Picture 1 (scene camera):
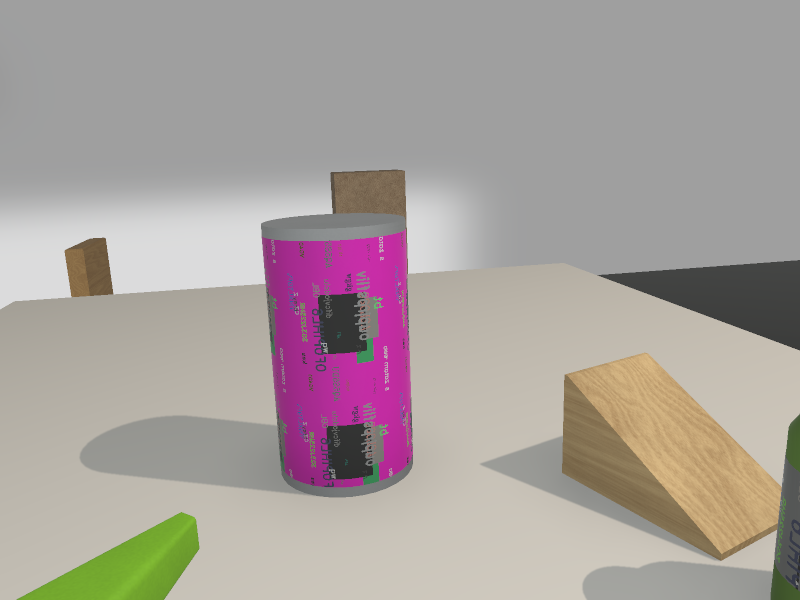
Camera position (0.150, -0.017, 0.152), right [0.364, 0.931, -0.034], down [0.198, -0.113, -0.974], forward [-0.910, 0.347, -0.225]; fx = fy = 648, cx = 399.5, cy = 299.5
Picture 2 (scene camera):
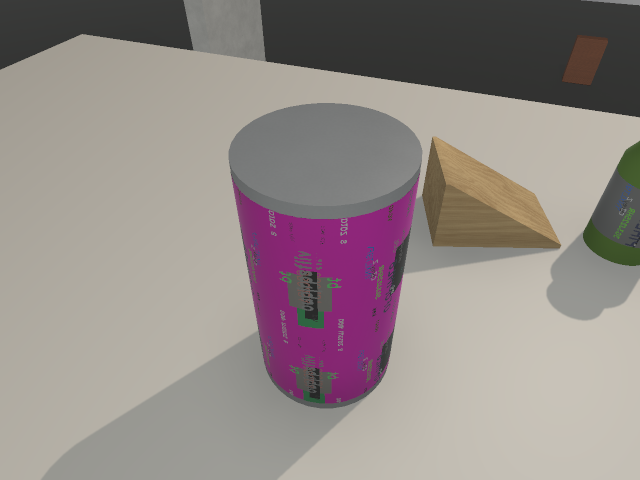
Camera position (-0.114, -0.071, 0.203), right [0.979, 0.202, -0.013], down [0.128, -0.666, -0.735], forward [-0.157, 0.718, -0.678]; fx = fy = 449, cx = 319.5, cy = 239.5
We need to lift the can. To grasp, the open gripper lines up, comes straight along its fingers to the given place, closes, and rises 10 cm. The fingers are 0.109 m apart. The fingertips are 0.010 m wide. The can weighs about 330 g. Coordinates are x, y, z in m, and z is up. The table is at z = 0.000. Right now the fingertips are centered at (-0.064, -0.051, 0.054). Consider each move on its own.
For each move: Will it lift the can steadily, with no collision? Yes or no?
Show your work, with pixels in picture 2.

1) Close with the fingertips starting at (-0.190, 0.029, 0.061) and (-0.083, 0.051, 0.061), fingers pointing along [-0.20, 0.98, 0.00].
Open fingertips: (188, 311) and (461, 309)
Their height above the table: 0.061 m
Way in: clear.
The fingers overlap it by 0.011 m from their tips.
They meet a corner or a slope.
That's too steep for friction to hold.
Answer: No

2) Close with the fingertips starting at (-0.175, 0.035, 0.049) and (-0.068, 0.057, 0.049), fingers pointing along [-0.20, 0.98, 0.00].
Open fingertips: (232, 324) and (491, 322)
Their height above the table: 0.049 m
Way in: clear.
The fingers overlap it by 0.013 m from their tips.
They meet a corner or a slope.
That's too steep for friction to hold.
Answer: No
